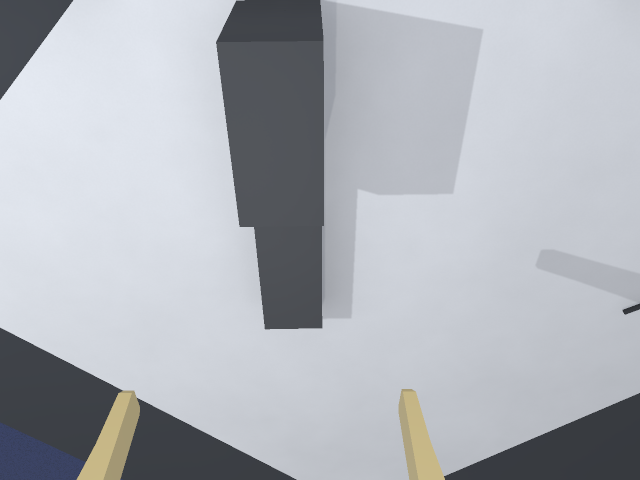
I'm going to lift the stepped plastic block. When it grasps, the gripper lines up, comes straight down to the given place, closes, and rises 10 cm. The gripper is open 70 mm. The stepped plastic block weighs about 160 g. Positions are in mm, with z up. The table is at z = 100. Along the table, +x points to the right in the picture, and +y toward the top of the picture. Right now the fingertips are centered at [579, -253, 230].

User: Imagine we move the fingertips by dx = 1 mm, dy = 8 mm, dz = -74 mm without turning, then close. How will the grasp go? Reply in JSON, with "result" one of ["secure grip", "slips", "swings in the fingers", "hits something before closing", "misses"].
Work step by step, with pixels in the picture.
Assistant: Open fingertips: [188, 216] and [375, 217]
Their height above the table: 57 mm
Way in: clear.
Between the pads: nothing. They close 2 mm short of it.
Answer: {"result": "misses"}

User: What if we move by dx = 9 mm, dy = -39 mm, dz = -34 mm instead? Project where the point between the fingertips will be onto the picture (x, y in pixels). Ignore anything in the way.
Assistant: [305, 382]

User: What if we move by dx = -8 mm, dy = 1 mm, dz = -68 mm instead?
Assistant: [260, 240]

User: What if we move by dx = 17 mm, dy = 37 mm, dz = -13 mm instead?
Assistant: [333, 260]
